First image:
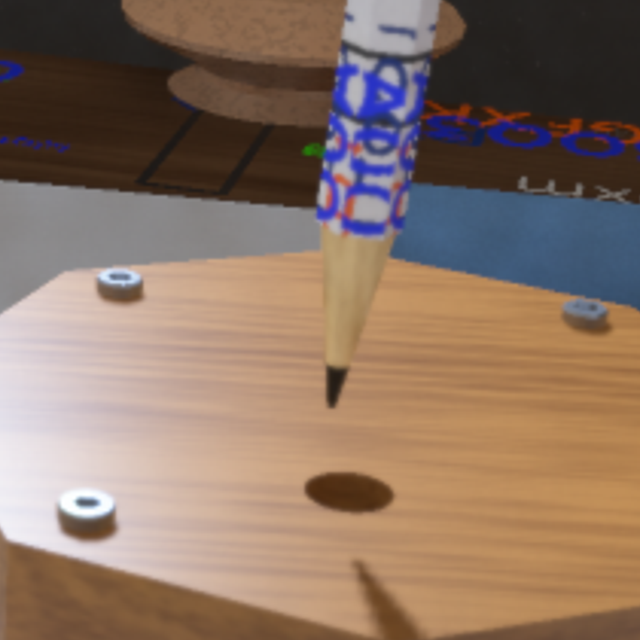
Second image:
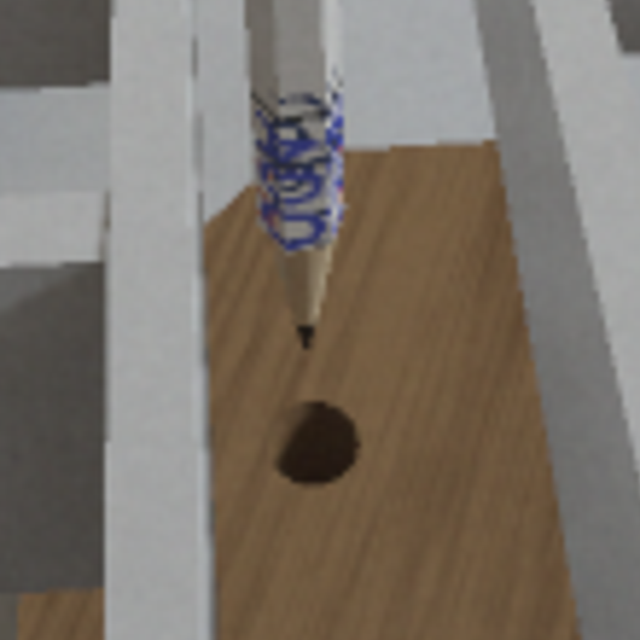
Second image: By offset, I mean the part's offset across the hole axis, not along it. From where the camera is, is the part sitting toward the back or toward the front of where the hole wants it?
back
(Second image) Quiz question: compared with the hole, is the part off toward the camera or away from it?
Away from it
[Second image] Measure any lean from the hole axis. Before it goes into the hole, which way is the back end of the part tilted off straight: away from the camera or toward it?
The back end is tilted 4° toward the camera.
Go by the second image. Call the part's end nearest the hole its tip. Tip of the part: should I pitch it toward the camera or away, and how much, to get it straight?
Toward, 4°
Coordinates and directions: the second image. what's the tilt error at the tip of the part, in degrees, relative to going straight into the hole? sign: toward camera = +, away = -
-4°
